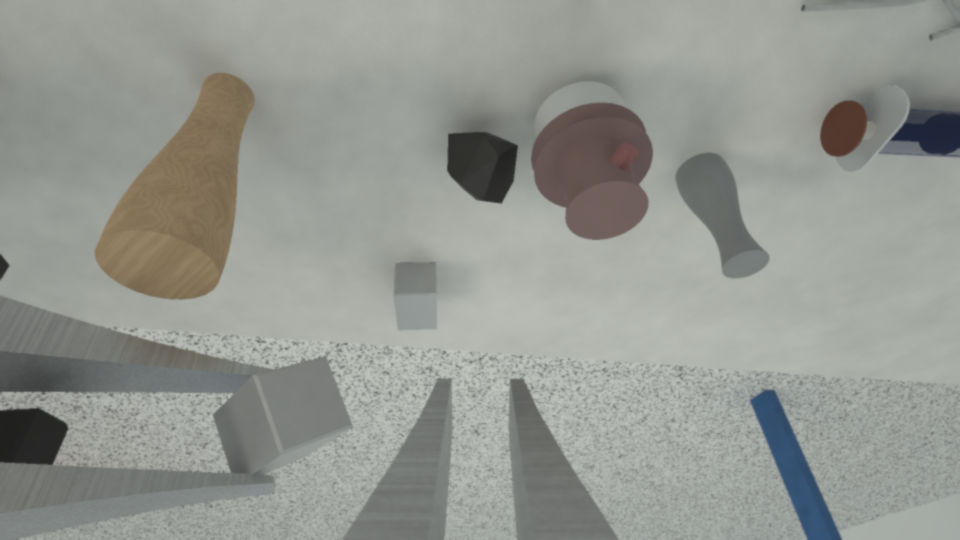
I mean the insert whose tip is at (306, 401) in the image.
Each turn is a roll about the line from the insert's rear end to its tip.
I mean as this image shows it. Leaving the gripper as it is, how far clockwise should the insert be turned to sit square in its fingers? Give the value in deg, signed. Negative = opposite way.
30

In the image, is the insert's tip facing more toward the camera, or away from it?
Toward

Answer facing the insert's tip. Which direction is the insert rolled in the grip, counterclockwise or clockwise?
Counterclockwise
